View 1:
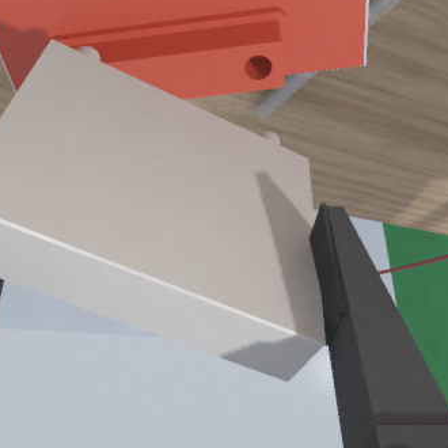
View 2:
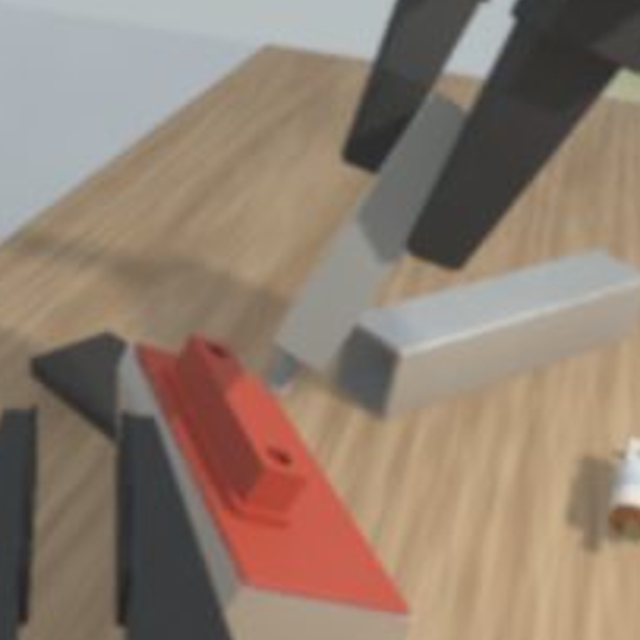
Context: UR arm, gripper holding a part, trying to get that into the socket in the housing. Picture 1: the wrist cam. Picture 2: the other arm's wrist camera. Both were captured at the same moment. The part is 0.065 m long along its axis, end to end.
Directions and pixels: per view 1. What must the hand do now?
Tilt the part's tail end 4.7° right and 4.9° away from the camera, pivoting on its leading end. Turn it 33.6° counterclockwise, as seen from its tail end. Shift the part 3.8 mm left and 2.5 mm away from the camera. Then slide it straight in.

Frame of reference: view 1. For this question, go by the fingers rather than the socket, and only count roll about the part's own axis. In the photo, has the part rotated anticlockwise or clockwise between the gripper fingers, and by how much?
It has rotated 20.8° clockwise between the fingers.

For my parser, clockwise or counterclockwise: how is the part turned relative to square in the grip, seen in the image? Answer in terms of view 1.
clockwise
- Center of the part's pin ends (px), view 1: (181, 100)
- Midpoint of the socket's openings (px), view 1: (166, 79)
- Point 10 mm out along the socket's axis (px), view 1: (164, 101)
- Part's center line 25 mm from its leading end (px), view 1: (168, 160)
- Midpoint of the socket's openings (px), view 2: (245, 399)
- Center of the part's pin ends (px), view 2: (282, 367)
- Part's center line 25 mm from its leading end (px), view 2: (343, 277)
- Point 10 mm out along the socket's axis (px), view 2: (265, 366)
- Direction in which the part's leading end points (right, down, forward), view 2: [-0.50, 0.78, 0.37]
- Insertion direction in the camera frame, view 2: [-0.43, 0.77, 0.47]
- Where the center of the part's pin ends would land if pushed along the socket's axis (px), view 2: (256, 410)
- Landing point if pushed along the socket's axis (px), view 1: (182, 71)

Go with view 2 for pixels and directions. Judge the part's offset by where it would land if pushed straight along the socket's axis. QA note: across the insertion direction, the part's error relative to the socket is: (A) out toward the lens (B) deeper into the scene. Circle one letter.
A

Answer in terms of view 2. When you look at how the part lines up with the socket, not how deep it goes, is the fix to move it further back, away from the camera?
Yes
